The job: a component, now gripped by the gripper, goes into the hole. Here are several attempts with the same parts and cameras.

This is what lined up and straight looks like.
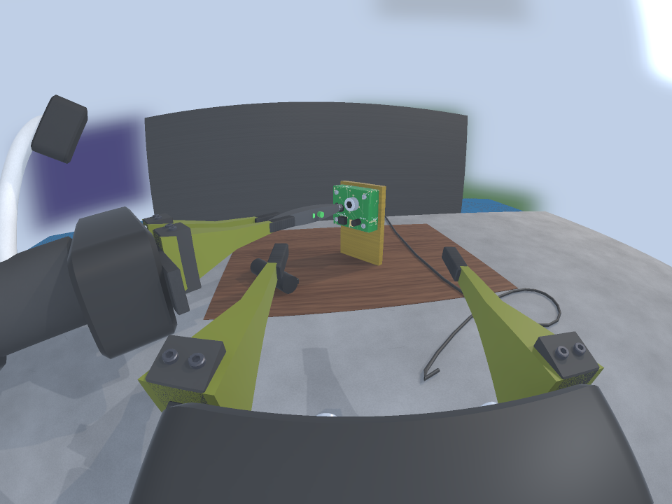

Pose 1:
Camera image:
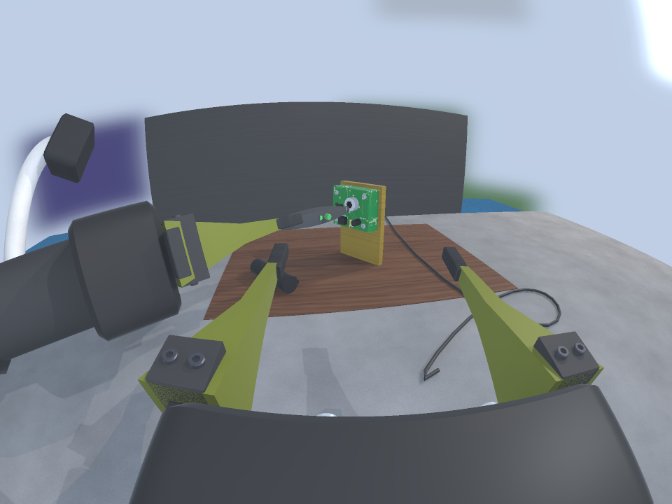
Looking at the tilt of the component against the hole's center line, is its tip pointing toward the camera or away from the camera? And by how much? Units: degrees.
0°

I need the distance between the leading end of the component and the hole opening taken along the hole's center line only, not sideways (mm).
7.7 mm

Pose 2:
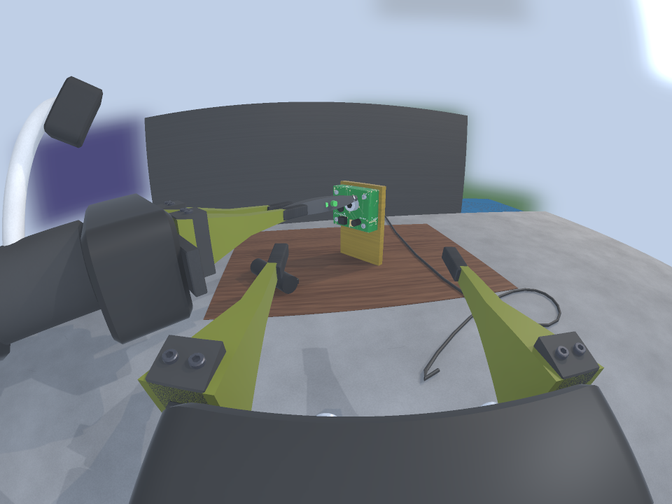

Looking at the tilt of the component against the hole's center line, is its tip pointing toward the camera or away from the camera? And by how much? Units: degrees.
Toward, 5°

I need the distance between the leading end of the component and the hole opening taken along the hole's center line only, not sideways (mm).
2.7 mm

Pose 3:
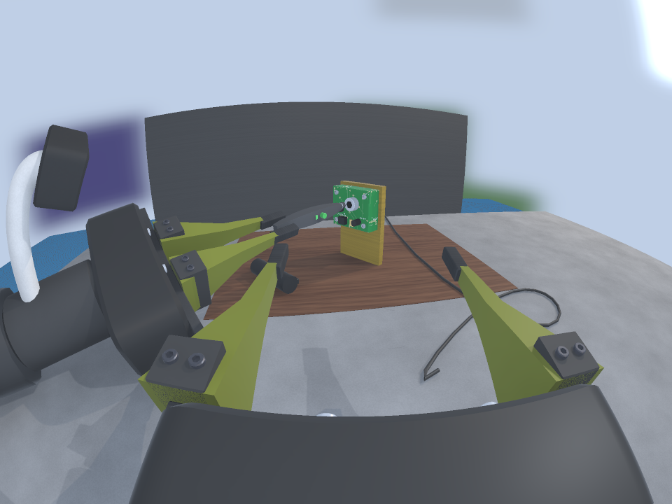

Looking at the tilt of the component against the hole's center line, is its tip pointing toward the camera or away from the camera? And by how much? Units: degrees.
Toward, 4°

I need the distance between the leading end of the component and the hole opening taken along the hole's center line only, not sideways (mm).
3.3 mm

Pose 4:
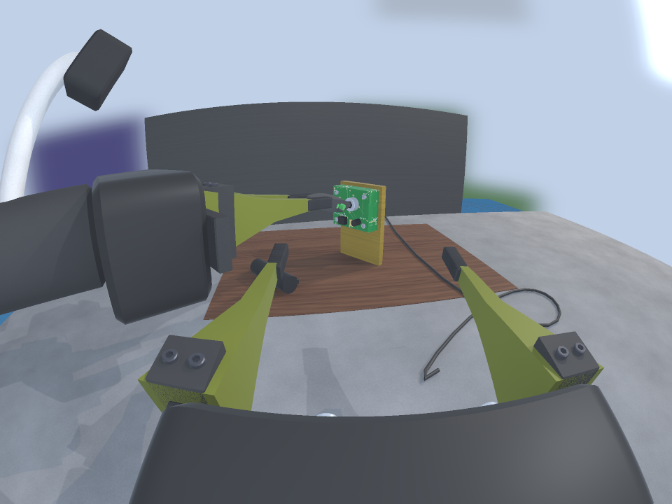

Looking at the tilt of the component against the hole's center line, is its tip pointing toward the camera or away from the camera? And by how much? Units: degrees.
Away, 23°

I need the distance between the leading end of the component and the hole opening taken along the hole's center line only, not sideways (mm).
1.2 mm

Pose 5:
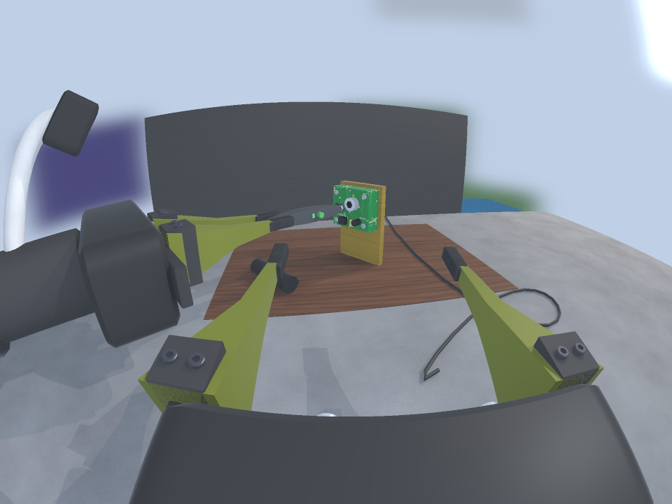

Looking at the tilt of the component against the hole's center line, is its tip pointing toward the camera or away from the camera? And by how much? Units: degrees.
Toward, 6°

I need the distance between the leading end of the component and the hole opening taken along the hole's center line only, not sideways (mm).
7.1 mm

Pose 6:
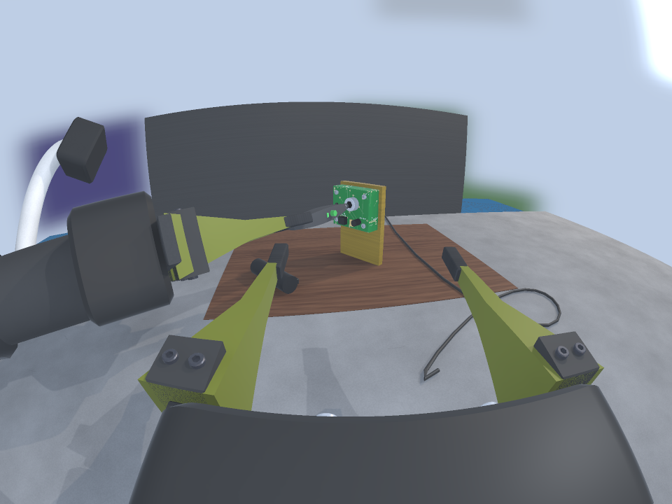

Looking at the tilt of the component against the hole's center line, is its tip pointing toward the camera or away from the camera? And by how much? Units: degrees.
Away, 10°

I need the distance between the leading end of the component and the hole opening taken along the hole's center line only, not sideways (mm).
5.9 mm

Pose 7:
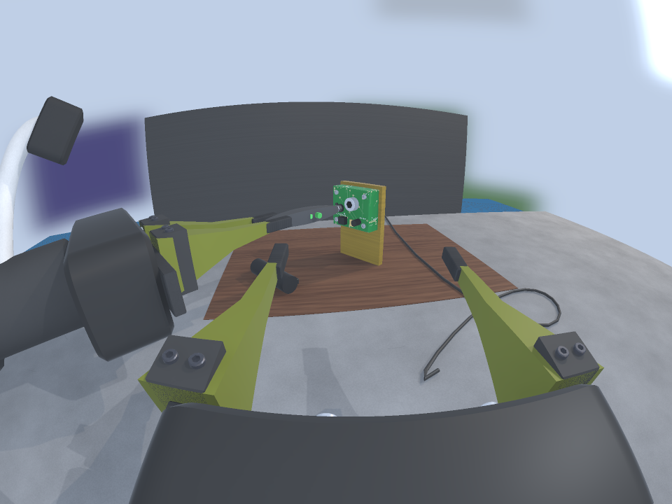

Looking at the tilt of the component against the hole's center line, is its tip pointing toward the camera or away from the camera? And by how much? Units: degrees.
Toward, 2°

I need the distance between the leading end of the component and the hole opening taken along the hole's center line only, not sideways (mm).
13.5 mm
